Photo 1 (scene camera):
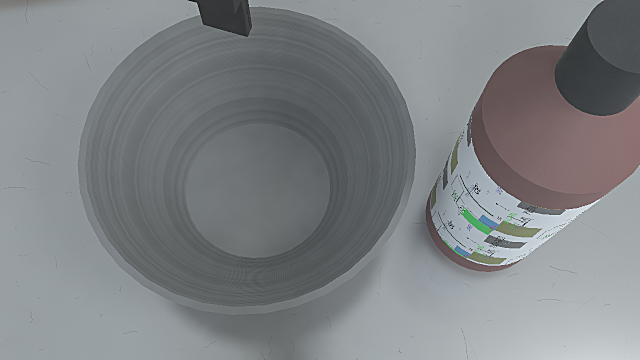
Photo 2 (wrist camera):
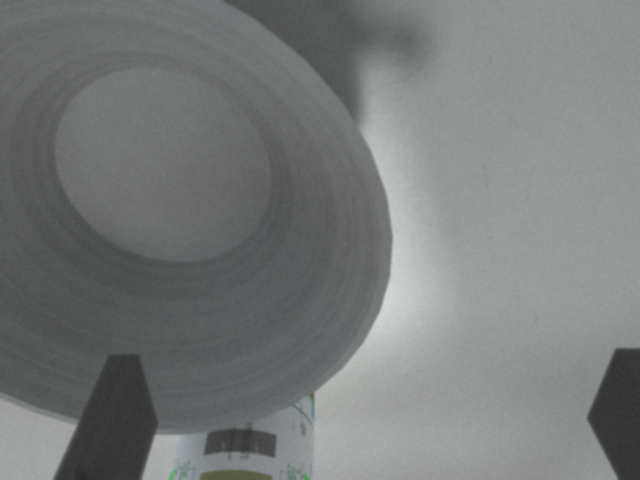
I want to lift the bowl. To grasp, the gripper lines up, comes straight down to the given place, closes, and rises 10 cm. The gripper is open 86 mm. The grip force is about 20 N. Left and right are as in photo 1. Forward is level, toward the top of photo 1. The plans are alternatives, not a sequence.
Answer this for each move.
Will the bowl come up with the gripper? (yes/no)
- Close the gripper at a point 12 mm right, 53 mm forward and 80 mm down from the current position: no
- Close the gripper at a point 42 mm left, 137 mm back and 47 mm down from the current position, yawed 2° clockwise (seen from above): no
